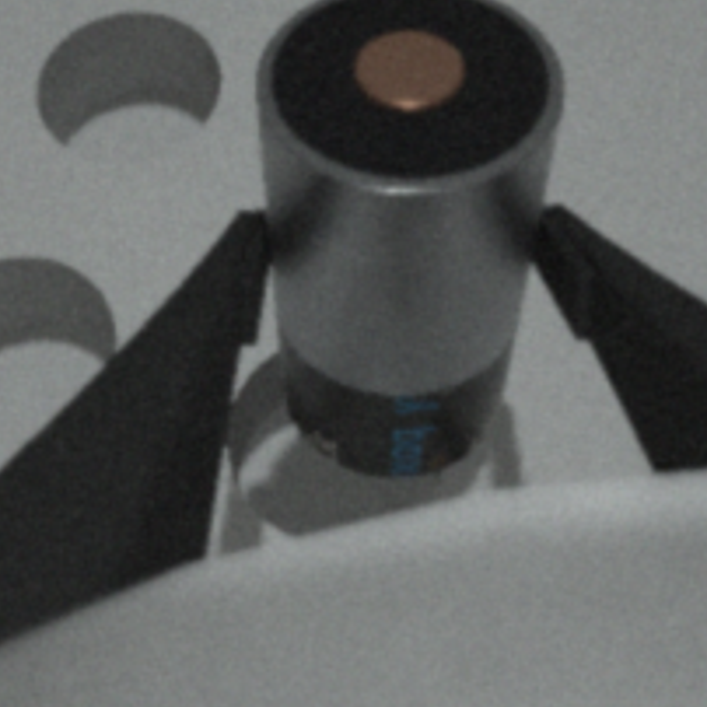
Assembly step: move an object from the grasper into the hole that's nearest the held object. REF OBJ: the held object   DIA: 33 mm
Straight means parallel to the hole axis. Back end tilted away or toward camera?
away
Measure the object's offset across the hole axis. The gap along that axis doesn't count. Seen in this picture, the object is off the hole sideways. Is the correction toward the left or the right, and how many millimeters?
Toward the left, 8 mm
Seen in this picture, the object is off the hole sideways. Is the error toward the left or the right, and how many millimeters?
Toward the right, 8 mm
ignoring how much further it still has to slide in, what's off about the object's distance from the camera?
it's too far
